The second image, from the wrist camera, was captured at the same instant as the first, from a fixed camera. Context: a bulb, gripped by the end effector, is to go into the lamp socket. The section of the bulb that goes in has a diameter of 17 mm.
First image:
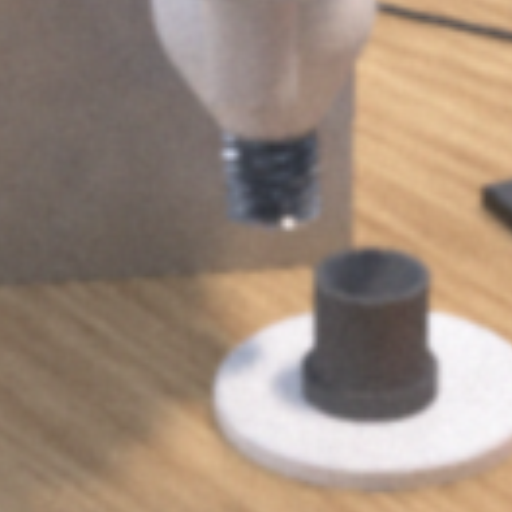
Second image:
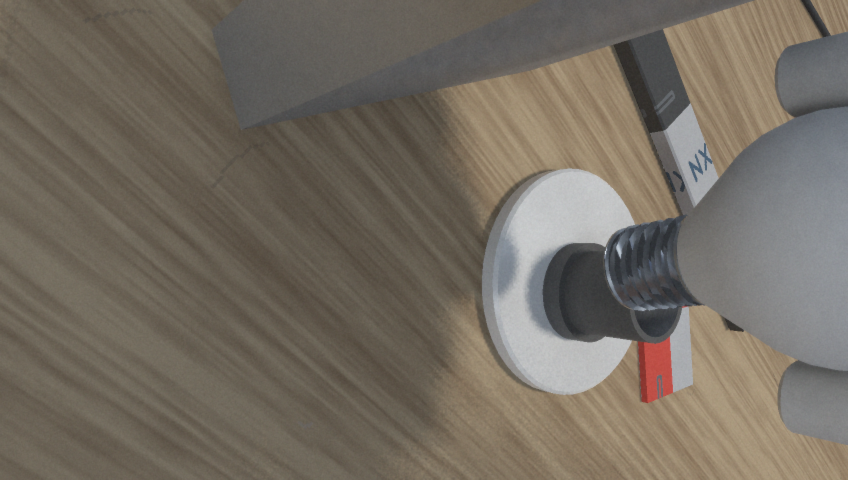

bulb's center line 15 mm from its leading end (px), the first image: (270, 133)
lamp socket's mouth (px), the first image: (371, 274)
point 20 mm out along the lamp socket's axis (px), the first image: (373, 170)
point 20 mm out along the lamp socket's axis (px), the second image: (747, 304)
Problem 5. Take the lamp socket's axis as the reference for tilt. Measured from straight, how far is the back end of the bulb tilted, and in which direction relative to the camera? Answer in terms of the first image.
9°, away from the camera
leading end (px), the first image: (274, 215)
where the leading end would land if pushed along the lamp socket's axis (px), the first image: (274, 247)
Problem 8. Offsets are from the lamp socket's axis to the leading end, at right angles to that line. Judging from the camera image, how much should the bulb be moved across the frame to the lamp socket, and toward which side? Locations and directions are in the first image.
17.1 mm toward the right
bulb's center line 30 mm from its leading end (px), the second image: (782, 247)
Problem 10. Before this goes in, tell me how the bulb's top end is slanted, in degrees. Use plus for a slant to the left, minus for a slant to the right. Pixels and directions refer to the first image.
+2°
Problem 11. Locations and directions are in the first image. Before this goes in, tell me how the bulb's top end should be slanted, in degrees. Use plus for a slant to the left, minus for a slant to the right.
-2°
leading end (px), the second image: (630, 268)
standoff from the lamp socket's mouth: 6.2 mm
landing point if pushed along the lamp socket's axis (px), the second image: (604, 267)
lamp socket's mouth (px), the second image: (657, 297)
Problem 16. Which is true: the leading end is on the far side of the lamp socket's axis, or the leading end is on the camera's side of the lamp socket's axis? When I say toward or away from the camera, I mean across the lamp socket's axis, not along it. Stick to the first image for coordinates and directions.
far side
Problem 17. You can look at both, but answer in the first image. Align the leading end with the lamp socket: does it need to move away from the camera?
no
